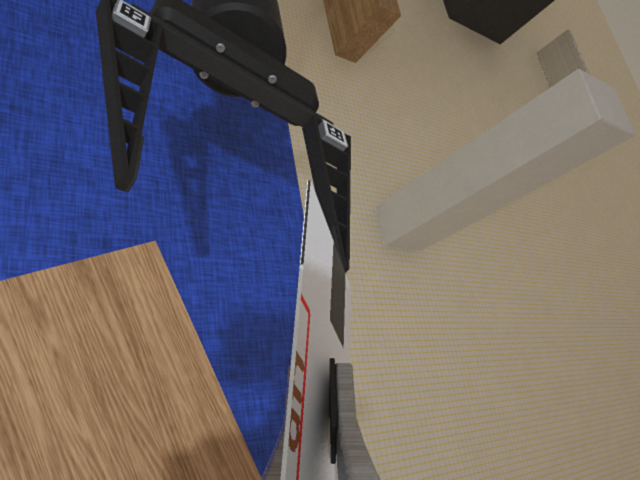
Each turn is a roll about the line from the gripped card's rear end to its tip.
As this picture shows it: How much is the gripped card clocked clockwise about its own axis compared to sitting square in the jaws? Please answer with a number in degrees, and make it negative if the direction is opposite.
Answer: -14
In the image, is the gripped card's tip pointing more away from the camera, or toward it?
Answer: away
